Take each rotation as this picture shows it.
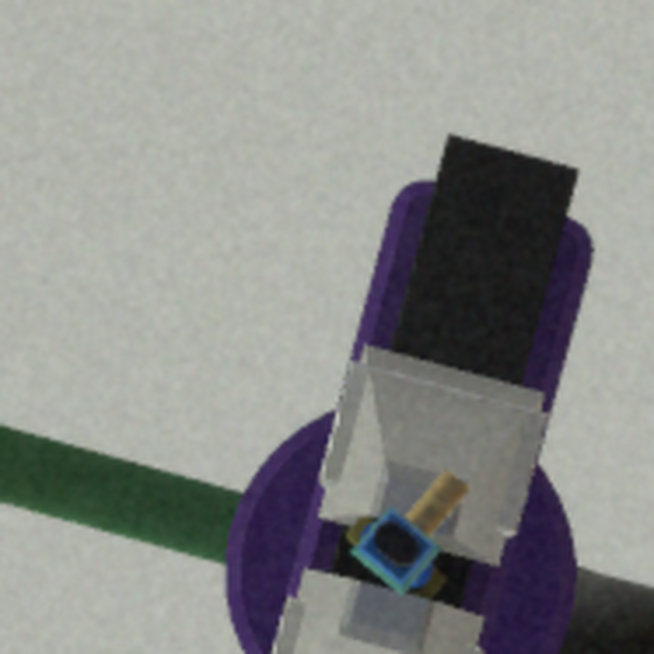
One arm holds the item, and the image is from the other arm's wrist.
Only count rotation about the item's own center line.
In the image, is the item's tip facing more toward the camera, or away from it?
Toward

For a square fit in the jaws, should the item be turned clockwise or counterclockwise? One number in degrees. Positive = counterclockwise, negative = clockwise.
25.2

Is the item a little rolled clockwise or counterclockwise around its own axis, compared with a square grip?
Clockwise
